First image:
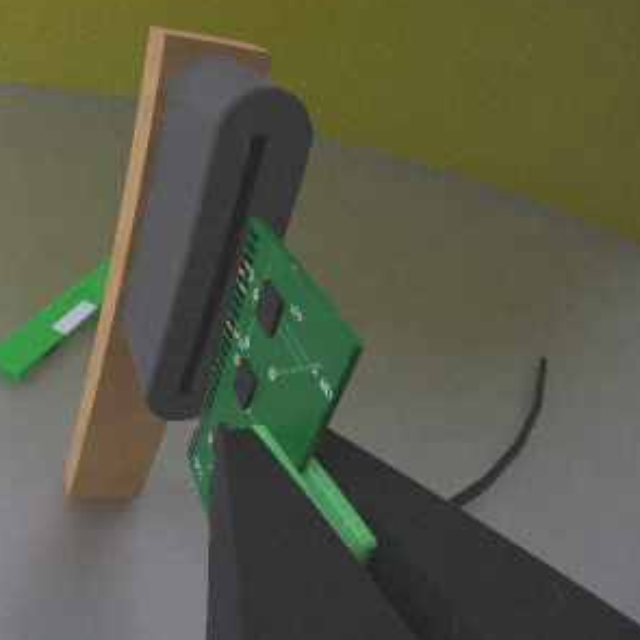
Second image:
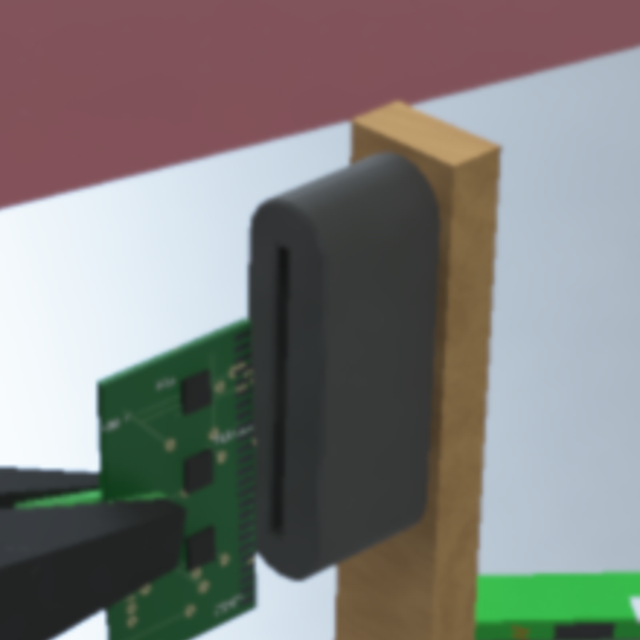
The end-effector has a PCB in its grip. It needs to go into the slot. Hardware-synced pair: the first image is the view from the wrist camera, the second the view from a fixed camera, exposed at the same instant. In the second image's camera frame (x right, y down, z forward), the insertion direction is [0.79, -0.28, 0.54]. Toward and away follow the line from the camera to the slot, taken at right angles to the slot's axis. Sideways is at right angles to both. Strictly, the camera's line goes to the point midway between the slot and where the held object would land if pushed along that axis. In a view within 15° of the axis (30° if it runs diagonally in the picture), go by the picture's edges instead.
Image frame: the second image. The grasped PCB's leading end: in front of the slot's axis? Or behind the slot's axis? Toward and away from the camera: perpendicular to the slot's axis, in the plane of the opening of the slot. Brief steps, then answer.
The second image: leading end at (251, 464), slot at (277, 394)
The first image: leading end at (221, 352), slot at (221, 283)
Let g be the gap along the axis, d the offset away from the second image's camera, and s the offset downward in the second image
s ≈ 8.4 mm
In the second image it looks 8.6 mm out along the axis: 0.79 g + 0.61 d - 0.01 s = 8.6
In the first image it looks -6.1 mm across the axis (right is positive): -1.0 d - 0.03 s = -6.1
Solving: g = 6.5 mm, d = 5.8 mm
Answer: behind

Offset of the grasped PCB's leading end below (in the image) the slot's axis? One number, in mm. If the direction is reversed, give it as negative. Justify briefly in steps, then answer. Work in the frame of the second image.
Leading end at (251, 464), slot at (277, 394)
Gap along the axis ≈ 6.4 mm
Pushed straight in, it lands at (280, 451)
Its miss has a component of 52.3 px toward the bottom of the picture
Scale that way ≈ 6.24 px/mm
Offset = 52.3 / 6.24 = 8.4 mm
Answer: +8.4

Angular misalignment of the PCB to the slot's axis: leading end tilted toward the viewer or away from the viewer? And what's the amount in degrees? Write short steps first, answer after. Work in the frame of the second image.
If it were straight, the PCB would be seen about 53° from end-on
It's seen about 53° from end-on
Its tail end leans 53 - 53 = 0°
Answer: 0 deg

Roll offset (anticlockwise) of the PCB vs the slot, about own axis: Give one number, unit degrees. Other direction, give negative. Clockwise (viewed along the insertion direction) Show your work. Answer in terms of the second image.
Across its leading end, its midline runs from (248, 322) to (254, 602)
Matched to the slot, that would run from (255, 325) to (247, 598)
So it's rolled about 4° anticlockwise
Answer: +4

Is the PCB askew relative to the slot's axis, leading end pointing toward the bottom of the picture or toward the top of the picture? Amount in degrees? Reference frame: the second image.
0 deg
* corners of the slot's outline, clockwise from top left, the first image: (253, 137), (268, 139), (189, 396), (177, 396)
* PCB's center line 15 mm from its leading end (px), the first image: (249, 412)
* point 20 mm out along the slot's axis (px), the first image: (262, 357)
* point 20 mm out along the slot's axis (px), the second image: (186, 436)
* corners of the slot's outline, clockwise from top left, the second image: (275, 245), (287, 251), (280, 538), (269, 531)
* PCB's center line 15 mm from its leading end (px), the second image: (183, 496)
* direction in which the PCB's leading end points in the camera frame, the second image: [0.79, -0.27, 0.55]
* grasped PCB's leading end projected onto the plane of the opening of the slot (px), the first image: (210, 330)

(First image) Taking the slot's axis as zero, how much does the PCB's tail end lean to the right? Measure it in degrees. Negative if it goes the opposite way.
+1
